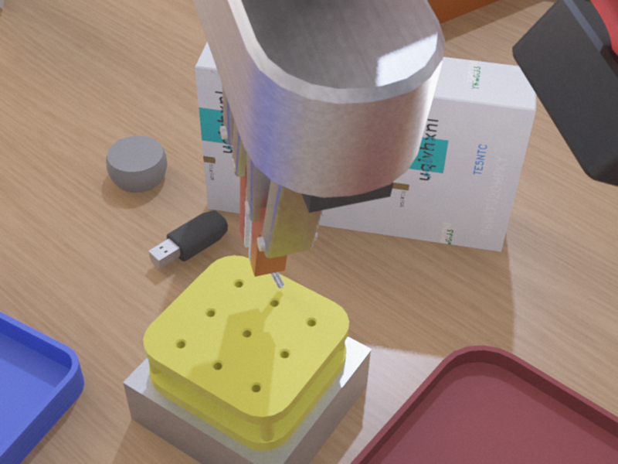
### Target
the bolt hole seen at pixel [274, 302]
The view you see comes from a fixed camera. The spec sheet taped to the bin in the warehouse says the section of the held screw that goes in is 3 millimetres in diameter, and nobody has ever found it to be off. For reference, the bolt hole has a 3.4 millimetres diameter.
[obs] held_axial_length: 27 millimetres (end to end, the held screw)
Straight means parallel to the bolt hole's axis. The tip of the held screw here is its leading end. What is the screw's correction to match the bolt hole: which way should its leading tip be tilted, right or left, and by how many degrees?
Left, 18 degrees

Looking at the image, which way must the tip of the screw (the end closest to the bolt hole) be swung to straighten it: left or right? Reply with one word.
left

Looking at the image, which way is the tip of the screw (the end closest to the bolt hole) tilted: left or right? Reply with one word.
right

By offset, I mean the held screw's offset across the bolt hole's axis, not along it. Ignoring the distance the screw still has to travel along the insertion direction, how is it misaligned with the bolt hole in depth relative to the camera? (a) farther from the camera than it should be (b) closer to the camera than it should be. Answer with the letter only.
a

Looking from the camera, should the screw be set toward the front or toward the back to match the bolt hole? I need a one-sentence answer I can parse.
It should be set toward the front.

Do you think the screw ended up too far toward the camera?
No

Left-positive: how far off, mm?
-2.6 mm

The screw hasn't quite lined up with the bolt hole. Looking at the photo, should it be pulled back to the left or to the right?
It should be pulled back to the left.

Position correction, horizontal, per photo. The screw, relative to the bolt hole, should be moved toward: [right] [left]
Left
